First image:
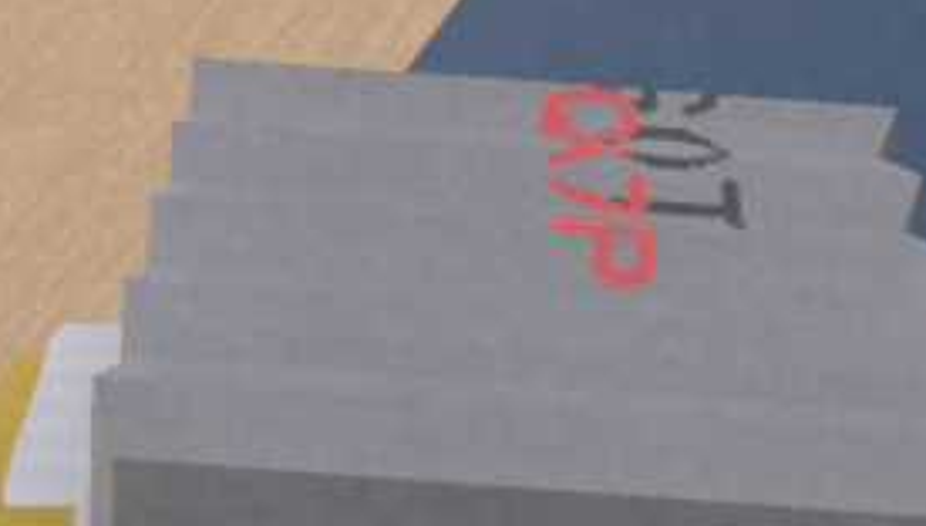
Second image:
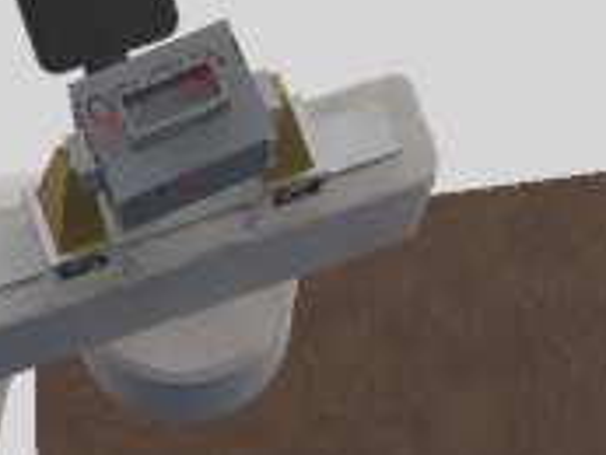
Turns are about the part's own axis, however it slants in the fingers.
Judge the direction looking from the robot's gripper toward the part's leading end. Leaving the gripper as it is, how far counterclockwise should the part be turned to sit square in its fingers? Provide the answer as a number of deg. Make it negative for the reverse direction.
4

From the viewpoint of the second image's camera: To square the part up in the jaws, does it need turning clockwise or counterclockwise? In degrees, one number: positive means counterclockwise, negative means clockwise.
-4

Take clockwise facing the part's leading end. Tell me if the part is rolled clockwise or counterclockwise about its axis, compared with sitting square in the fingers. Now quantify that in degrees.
Counterclockwise, 4°

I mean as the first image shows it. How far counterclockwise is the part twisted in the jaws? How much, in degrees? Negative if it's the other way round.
-4
